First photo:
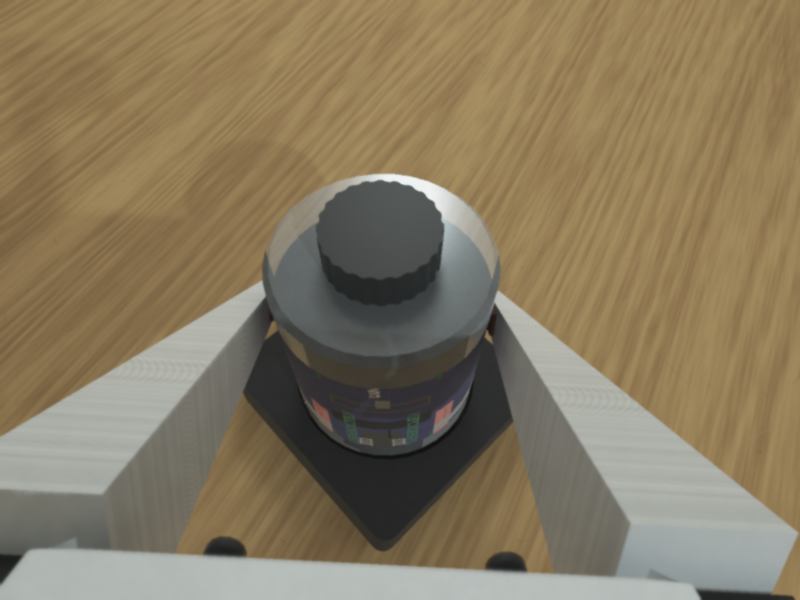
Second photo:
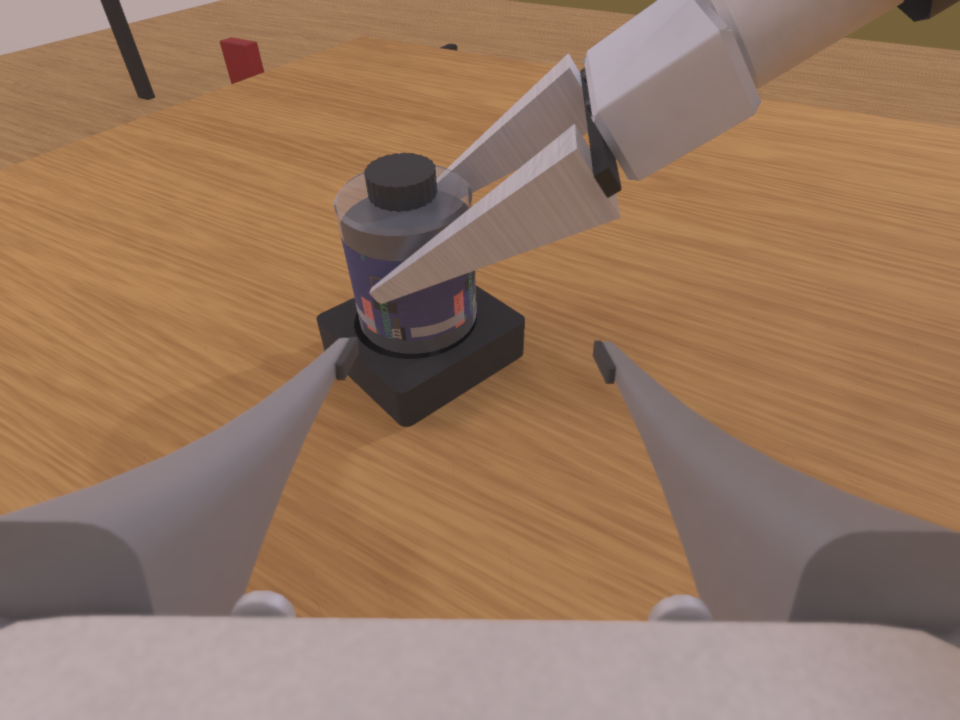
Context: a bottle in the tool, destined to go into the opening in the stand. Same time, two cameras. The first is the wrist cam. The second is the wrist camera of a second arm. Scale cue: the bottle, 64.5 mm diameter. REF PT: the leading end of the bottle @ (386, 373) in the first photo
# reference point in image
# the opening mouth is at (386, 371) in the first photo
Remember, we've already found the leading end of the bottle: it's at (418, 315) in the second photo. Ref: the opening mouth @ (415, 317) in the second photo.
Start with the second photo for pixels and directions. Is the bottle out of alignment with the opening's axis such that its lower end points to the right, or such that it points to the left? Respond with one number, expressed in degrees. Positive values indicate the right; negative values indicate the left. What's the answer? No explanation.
1
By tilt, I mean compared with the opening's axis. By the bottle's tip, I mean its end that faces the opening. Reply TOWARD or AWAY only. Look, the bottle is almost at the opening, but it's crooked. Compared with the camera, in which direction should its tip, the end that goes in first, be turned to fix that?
TOWARD
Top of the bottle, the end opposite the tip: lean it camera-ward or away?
Away
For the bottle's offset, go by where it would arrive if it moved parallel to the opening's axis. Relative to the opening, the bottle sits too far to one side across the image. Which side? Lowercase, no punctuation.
right
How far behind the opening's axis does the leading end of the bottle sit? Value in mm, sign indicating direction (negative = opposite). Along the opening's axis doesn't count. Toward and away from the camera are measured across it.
-0.5
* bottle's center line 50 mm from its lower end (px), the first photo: (383, 304)
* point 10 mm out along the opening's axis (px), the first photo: (387, 359)
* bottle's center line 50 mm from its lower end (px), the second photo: (408, 239)
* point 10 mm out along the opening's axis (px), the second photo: (414, 303)
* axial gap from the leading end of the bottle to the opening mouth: 1.8 mm
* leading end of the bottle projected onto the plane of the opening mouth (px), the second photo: (419, 317)
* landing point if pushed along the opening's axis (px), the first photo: (385, 375)
